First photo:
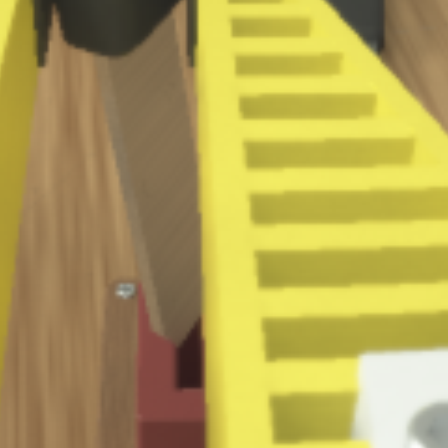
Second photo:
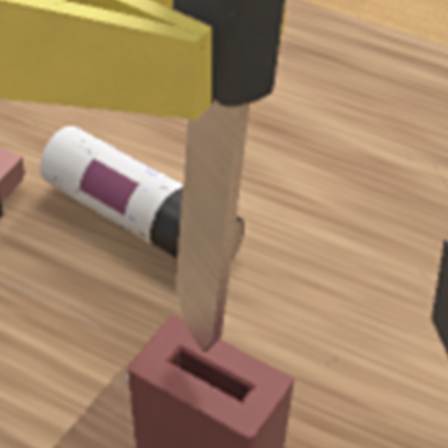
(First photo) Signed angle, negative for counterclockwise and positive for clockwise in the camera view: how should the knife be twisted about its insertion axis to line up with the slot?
-30°
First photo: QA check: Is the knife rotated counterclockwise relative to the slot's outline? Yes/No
No
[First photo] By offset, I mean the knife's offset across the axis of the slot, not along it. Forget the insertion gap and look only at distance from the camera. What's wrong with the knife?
Too close to the camera.
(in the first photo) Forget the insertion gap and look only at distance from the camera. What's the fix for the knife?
Move it away from the camera.
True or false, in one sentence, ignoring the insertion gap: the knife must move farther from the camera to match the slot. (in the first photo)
True, it must move farther from the camera.
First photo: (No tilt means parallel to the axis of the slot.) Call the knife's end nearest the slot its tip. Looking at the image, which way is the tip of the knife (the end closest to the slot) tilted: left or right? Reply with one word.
right
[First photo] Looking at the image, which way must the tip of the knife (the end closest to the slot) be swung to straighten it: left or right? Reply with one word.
left
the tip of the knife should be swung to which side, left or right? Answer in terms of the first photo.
left
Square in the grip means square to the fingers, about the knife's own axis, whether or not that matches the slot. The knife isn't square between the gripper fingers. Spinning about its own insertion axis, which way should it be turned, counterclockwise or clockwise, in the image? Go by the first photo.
counterclockwise
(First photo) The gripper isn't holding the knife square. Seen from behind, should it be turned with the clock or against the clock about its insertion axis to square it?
It should be turned against the clock.
